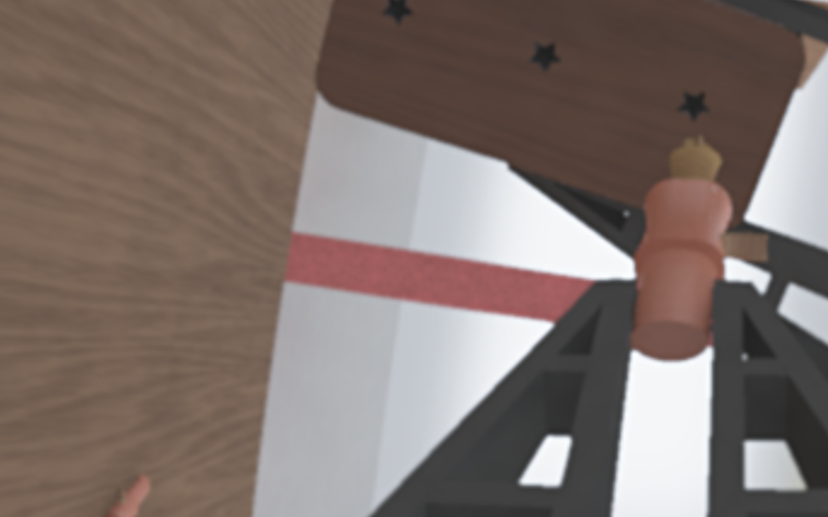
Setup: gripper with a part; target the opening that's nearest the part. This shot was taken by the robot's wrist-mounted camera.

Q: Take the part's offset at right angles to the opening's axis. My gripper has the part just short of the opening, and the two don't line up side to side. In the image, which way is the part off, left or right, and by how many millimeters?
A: Right, 1.0 mm

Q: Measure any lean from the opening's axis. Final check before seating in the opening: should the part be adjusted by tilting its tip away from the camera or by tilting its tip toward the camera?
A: It should be adjusted by tilting its tip 3.9° away from the camera.

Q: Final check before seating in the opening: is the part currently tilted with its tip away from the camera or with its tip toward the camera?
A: It is tilted with its tip 3.9° toward the camera.

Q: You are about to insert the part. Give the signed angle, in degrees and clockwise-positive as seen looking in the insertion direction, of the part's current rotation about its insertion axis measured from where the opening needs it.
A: -18.5°

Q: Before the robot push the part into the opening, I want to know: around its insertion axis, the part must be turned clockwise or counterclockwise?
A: Clockwise

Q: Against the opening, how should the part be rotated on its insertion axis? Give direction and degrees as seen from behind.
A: Clockwise 18.5°

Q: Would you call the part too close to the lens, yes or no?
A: No
